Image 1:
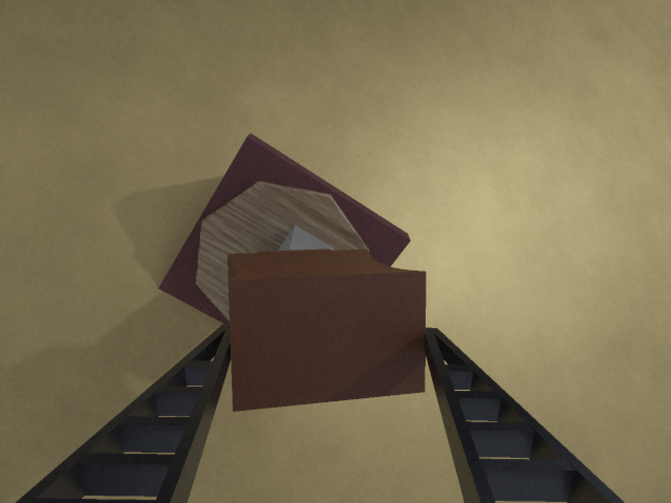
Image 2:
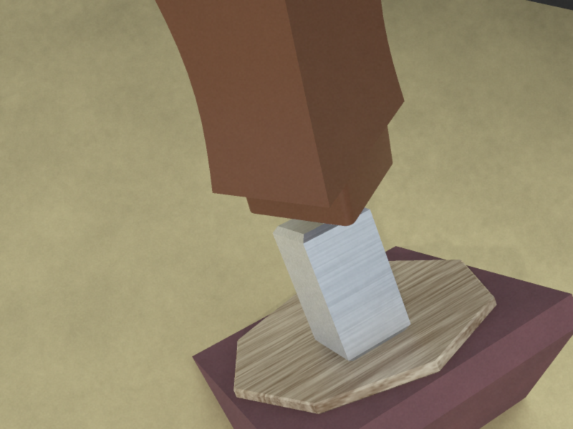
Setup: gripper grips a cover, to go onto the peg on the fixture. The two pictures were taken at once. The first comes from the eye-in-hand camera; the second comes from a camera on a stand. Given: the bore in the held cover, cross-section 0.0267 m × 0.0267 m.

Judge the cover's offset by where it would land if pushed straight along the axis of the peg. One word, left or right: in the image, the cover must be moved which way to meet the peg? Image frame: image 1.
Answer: right
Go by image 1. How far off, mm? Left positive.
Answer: 0.9 mm
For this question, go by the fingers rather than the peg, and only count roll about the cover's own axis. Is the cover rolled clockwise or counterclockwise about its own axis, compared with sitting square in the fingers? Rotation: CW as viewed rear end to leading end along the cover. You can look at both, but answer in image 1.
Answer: counterclockwise
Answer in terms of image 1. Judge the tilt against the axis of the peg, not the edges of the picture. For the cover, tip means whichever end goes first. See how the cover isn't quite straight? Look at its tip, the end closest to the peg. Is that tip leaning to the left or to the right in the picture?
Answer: Left
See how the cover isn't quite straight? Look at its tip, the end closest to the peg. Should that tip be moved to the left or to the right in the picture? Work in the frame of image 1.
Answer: Right
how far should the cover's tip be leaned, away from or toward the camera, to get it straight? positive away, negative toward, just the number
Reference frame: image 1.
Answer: -19°
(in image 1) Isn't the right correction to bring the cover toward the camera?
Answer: No
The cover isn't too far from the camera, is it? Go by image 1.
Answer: No, it isn't.
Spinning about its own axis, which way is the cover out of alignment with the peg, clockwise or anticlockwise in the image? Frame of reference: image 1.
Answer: It's out anticlockwise.
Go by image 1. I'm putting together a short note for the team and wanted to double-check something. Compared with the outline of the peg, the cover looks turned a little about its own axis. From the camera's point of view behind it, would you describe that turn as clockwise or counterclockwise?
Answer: Counterclockwise
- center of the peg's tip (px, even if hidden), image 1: (296, 291)
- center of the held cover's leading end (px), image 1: (294, 289)
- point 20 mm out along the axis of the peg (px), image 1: (293, 312)
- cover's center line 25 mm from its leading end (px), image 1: (303, 300)
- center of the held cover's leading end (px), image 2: (322, 186)
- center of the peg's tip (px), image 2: (317, 216)
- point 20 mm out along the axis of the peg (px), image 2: (296, 159)
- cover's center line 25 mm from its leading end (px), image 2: (307, 117)
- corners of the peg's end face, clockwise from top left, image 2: (277, 226), (329, 200), (359, 205), (303, 234)
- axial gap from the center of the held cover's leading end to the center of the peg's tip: 9.5 mm
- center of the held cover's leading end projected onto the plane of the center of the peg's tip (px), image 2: (332, 213)
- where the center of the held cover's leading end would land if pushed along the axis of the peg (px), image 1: (296, 280)
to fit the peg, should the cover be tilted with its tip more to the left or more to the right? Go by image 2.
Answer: right
